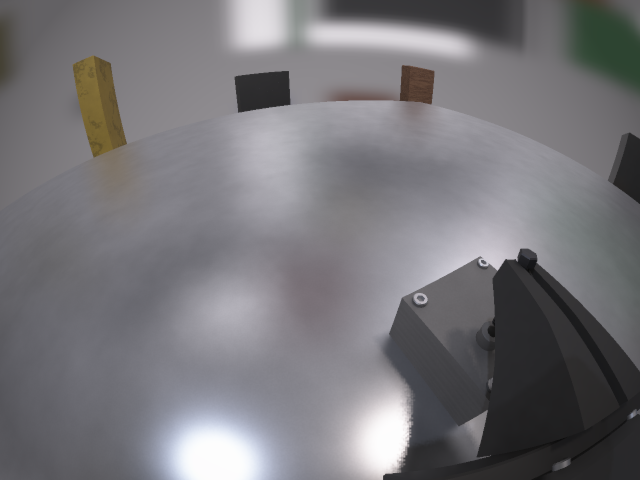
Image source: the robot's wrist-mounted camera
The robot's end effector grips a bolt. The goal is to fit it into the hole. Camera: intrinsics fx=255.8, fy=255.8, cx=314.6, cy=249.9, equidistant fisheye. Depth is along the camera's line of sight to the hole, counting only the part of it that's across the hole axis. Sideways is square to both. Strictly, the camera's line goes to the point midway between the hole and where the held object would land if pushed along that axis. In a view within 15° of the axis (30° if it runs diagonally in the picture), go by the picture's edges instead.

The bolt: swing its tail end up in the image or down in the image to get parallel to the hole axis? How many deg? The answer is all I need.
7° down
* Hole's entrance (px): [493, 331]
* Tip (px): [496, 323]
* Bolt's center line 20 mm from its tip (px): [517, 282]
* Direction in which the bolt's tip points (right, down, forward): [0.05, 0.84, 0.53]
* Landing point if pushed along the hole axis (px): [492, 328]
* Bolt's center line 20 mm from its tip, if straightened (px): [521, 287]
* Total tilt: 7°
